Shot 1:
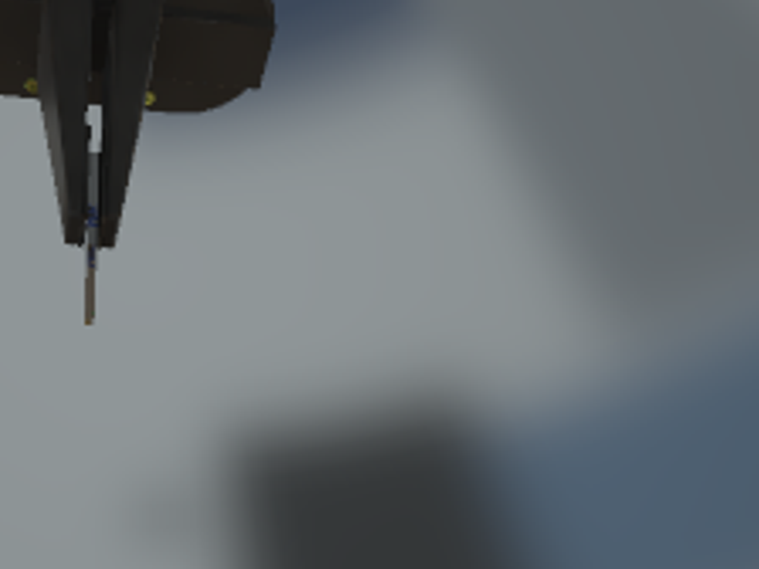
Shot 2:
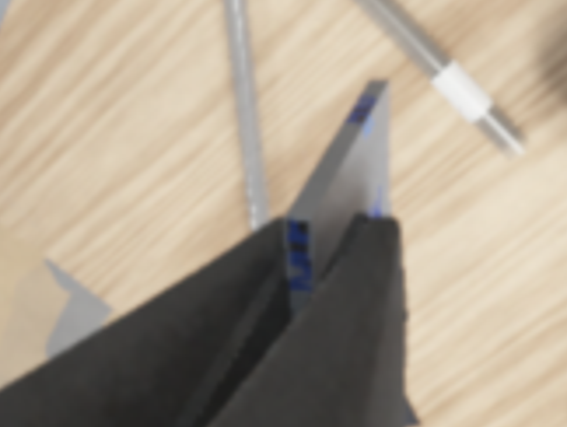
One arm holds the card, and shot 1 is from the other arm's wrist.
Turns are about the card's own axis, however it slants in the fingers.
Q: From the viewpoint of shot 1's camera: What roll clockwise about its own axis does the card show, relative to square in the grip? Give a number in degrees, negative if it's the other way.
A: -5
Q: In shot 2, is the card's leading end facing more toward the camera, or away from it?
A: Away
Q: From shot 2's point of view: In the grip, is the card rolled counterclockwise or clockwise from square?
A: Clockwise
